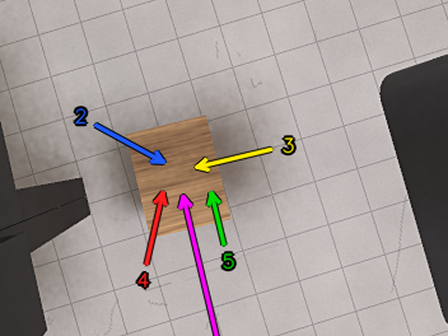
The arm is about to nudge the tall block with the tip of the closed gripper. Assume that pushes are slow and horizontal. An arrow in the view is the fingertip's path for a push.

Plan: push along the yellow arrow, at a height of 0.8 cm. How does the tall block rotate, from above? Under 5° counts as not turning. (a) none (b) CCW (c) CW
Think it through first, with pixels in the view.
The push goes from (270, 149) to (197, 167).
In the view, it goes mostly left.
The center of mass is at (178, 173).
The push's line passes through the center of mass.
Pushing left, through the center of mass, slides it with almost no turn.
Answer: a
